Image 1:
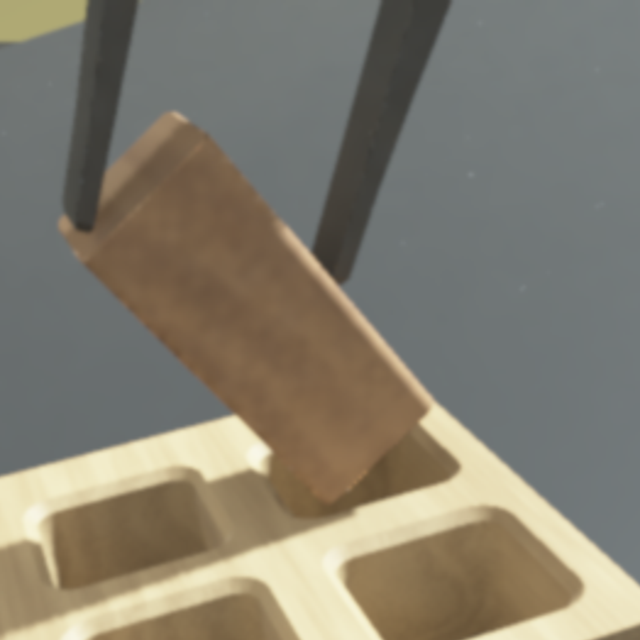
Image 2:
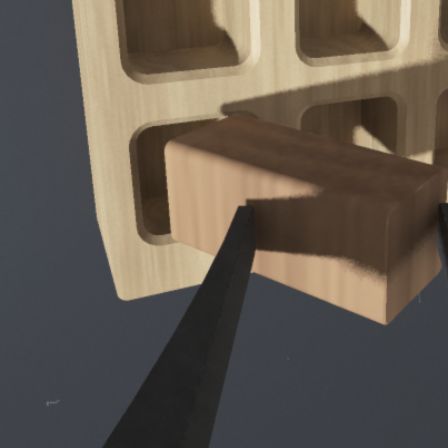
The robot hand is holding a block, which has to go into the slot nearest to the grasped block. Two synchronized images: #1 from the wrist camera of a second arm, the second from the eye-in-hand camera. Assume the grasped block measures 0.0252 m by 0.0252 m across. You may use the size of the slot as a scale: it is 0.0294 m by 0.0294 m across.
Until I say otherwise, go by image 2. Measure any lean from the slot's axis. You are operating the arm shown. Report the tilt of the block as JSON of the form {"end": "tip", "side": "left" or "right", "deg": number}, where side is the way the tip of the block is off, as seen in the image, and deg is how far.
{"end": "tip", "side": "left", "deg": 31.8}
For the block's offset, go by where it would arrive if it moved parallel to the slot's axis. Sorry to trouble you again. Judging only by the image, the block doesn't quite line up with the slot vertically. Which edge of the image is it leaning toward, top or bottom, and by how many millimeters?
Top, 4.1 mm
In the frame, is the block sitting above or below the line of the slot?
Above
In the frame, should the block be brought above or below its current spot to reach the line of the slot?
Below
